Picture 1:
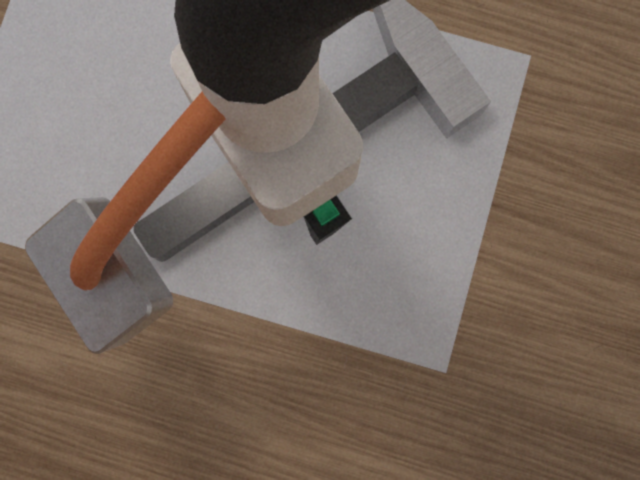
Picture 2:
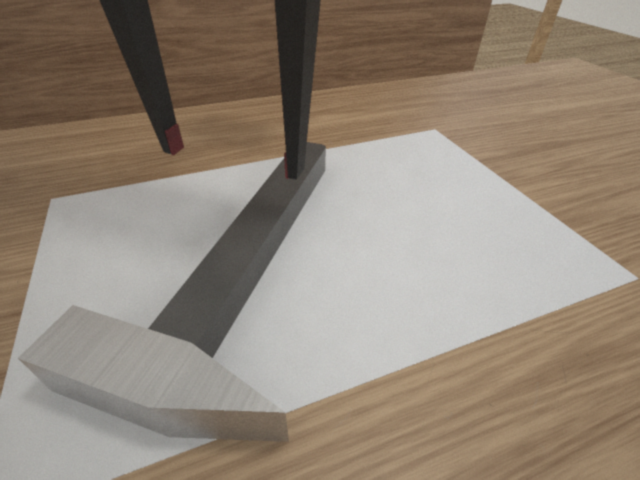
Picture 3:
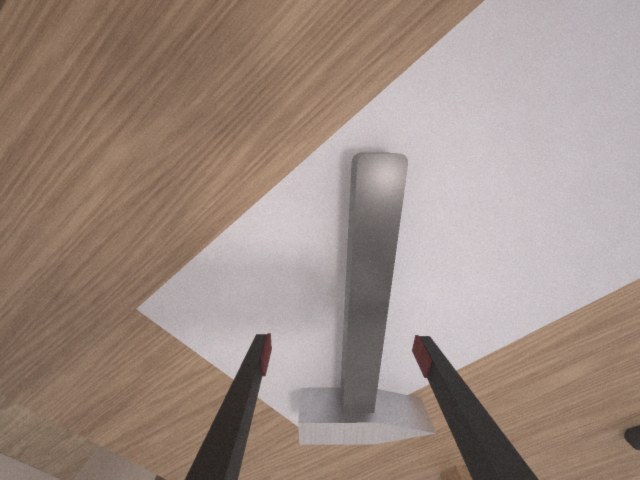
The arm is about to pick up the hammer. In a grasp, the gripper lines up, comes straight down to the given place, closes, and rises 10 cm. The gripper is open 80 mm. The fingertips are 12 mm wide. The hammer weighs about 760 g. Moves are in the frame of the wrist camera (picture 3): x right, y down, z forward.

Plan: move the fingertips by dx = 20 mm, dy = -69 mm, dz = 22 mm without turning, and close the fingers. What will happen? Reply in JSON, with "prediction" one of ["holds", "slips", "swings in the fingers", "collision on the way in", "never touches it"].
{"prediction": "swings in the fingers"}

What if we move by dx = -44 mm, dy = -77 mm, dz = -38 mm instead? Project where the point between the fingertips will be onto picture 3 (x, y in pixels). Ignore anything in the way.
[241, 189]

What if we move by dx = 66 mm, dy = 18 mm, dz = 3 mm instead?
[457, 370]
